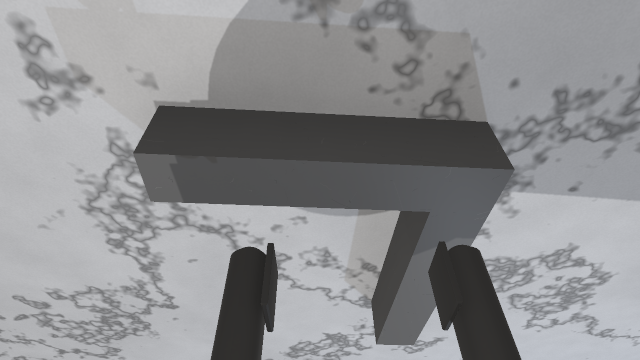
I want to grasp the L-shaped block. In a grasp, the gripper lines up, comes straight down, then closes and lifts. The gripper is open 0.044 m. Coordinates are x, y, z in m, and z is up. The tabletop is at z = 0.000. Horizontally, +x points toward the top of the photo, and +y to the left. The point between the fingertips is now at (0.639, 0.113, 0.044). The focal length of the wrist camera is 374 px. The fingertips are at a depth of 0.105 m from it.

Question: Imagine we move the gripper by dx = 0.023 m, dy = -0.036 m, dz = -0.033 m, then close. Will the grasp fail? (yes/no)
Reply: yes

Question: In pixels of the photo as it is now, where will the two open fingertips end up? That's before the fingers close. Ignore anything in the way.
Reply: (397, 119) and (542, 118)
